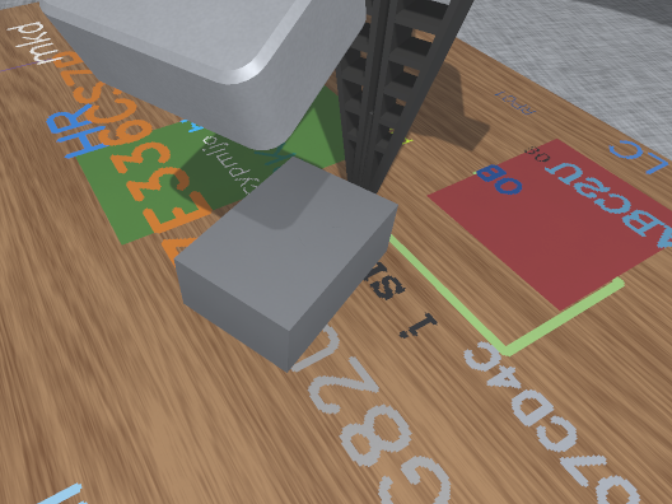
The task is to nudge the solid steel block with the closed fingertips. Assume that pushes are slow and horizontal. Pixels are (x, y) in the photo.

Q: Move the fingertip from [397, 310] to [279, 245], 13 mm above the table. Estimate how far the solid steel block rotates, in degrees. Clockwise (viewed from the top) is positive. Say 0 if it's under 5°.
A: 0
